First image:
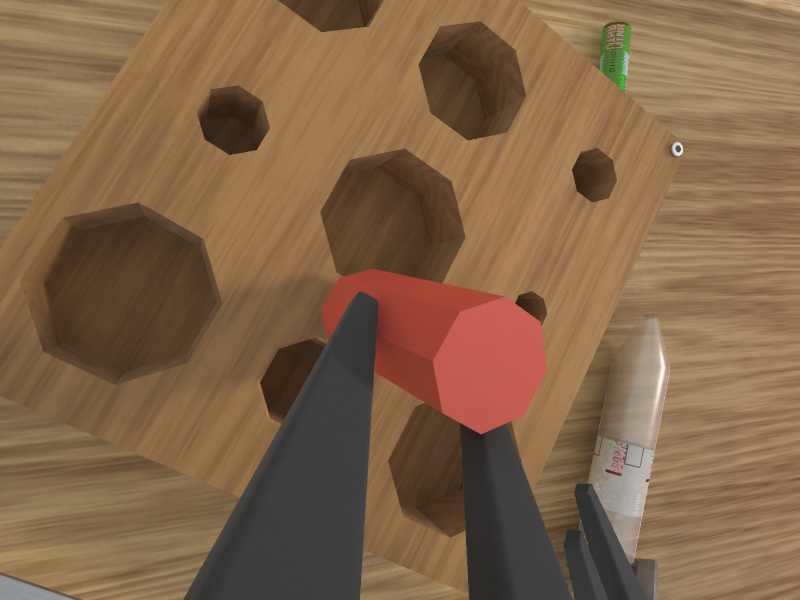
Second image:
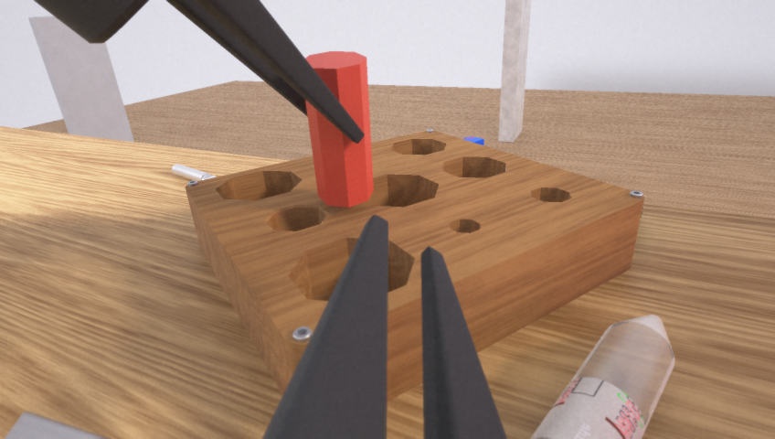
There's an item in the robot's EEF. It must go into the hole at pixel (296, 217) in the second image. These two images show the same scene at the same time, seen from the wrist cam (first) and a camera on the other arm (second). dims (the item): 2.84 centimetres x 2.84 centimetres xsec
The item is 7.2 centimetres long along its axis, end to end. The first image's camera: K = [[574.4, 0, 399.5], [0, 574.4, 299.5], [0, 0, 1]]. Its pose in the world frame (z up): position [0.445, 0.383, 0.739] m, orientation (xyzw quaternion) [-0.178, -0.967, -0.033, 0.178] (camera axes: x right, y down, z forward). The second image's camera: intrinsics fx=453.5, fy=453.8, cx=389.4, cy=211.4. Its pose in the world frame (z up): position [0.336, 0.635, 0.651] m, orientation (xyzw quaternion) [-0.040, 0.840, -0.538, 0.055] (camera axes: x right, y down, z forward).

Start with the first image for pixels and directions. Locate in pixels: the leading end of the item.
(364, 314)
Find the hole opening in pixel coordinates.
(309, 386)
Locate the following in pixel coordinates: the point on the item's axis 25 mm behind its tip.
(398, 328)
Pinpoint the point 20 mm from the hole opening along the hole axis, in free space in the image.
(323, 395)
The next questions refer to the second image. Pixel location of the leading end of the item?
(346, 192)
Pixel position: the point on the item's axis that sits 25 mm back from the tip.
(342, 151)
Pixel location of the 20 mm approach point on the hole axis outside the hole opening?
(291, 182)
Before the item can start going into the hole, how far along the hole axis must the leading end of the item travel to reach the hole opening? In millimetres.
7.6 mm
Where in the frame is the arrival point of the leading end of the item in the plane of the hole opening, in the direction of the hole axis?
(347, 205)
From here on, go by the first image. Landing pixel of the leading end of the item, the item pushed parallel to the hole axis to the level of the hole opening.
(358, 314)
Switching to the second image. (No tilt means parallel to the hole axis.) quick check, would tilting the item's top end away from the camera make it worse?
no
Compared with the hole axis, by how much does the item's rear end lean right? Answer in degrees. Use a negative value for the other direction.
0
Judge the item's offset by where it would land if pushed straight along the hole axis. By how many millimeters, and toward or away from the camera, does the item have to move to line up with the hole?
8.1 mm toward the camera.
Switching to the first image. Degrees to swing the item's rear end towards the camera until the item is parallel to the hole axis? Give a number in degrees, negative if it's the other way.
8
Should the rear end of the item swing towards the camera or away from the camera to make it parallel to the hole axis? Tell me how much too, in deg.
8° towards
